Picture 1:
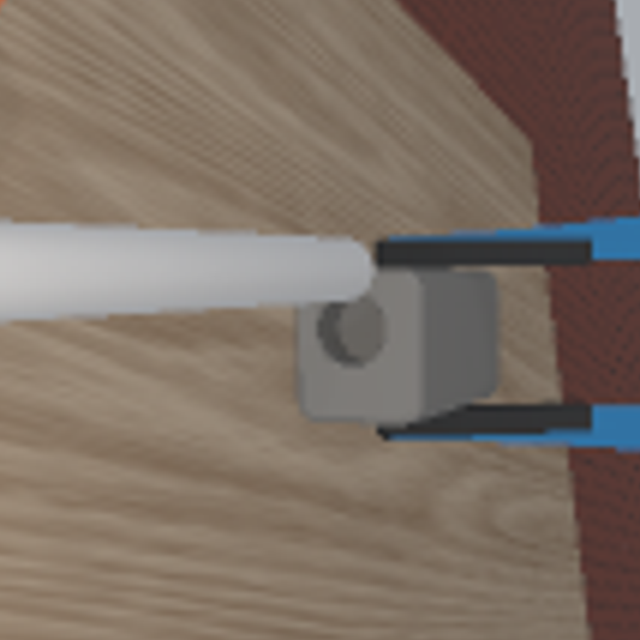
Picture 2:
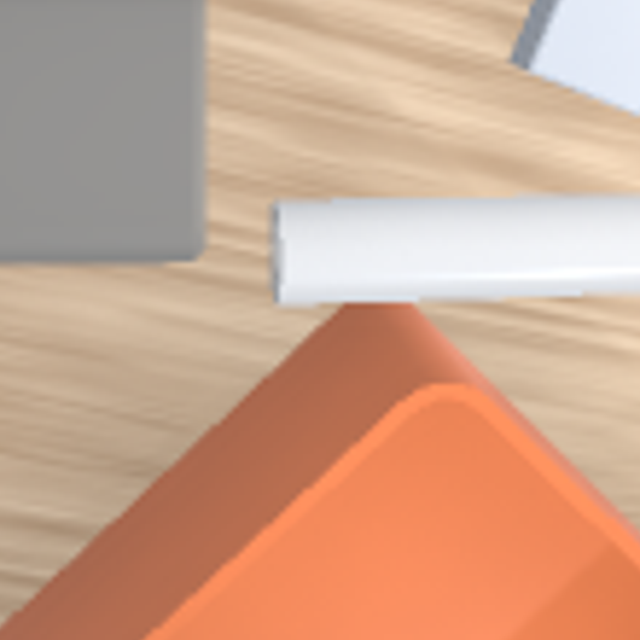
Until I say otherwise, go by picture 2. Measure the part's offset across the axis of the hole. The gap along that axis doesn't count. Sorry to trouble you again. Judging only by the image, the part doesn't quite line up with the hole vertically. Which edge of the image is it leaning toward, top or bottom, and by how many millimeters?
Bottom, 10.1 mm
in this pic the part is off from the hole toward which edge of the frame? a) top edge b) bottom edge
b
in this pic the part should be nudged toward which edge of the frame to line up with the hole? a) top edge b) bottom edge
a
